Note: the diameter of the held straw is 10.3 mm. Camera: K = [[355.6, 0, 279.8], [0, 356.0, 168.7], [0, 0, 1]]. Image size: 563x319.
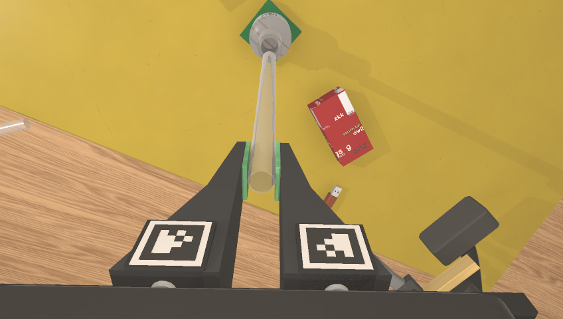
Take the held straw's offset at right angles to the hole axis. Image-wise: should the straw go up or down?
Up

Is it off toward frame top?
No

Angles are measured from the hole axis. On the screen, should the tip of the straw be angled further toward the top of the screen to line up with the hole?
No

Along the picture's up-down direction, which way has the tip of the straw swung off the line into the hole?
Upward
